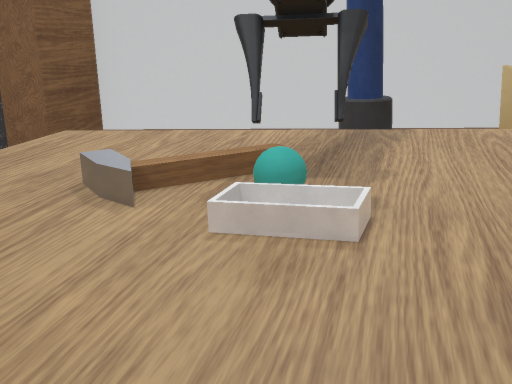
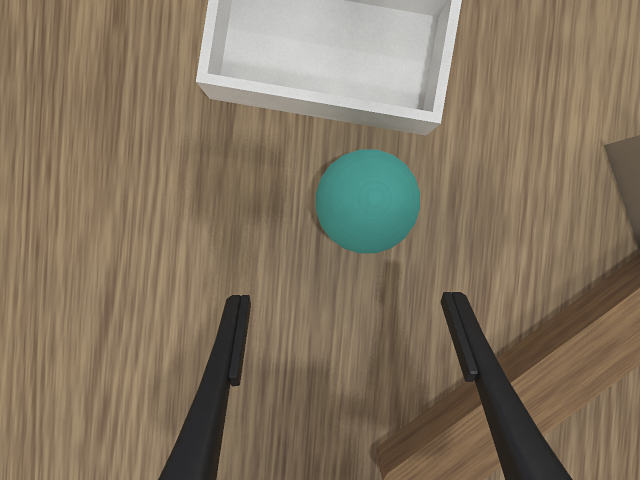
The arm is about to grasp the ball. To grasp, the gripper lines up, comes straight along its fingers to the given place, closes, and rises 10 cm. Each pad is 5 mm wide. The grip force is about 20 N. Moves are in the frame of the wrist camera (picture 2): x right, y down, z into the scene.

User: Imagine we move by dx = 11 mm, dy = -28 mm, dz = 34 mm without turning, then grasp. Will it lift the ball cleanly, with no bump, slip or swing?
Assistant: Yes

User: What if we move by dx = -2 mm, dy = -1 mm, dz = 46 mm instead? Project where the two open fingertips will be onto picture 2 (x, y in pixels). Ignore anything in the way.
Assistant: (264, 280) and (405, 278)

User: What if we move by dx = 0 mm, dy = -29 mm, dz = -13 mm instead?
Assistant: (242, 206) and (454, 203)

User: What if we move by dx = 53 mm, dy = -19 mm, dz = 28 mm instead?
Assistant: (399, 238) and (555, 236)

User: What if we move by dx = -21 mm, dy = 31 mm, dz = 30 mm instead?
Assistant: (209, 367) and (365, 364)

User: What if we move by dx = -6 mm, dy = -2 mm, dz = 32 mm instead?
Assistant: (248, 283) and (401, 281)

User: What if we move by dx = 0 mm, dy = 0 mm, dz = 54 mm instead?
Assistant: (271, 281) and (405, 279)

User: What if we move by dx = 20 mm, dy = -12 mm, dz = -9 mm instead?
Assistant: (312, 264) and (516, 261)
